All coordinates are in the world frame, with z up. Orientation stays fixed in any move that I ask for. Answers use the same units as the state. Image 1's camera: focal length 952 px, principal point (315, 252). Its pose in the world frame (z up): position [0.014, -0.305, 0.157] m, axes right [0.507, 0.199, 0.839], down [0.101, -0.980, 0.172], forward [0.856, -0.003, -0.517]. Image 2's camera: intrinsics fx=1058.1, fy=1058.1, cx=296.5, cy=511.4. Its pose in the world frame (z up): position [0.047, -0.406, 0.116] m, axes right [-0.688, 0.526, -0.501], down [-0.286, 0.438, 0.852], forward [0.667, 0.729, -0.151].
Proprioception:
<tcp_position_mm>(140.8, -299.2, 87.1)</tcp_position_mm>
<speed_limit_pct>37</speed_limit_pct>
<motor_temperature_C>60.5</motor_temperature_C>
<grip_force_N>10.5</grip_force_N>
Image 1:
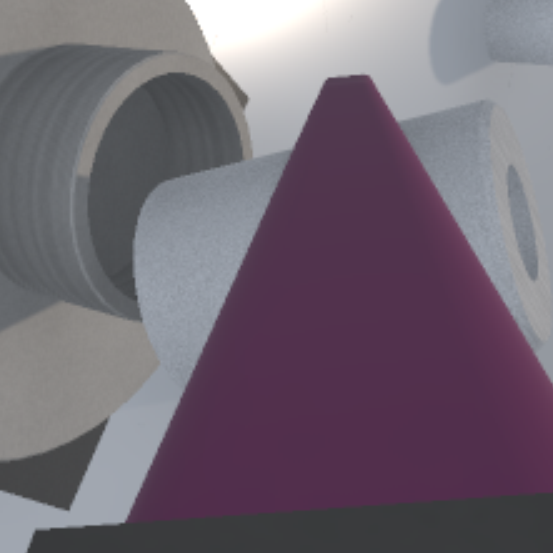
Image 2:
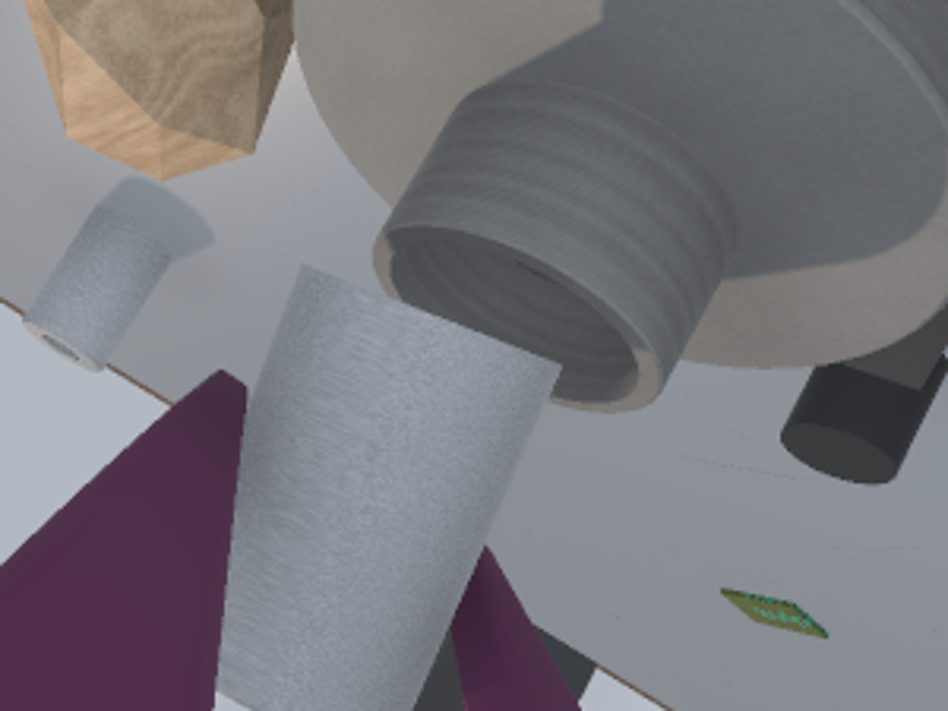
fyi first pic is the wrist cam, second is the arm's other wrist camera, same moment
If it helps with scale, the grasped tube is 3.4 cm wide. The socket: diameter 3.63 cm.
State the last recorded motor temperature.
60.5 C
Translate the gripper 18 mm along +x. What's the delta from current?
(18.0, 0.0, 0.0)
